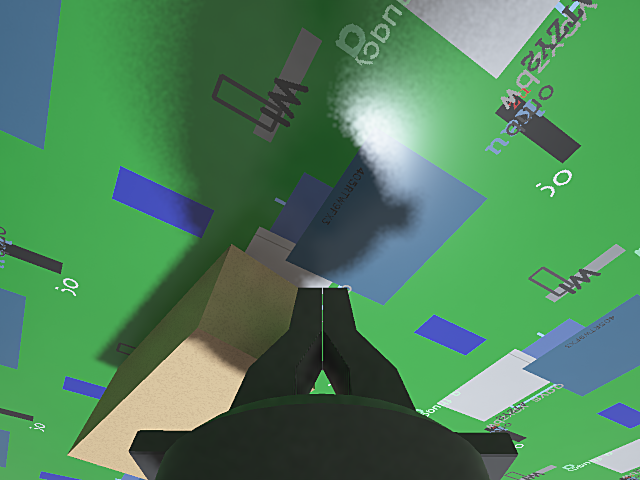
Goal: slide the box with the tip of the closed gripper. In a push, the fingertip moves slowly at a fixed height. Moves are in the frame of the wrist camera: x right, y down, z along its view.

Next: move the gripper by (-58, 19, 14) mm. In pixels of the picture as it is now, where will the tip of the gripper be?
(197, 343)

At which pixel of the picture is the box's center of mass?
(194, 375)

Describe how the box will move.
It slides, and turns counterclockwise by about 15° (seen from above).
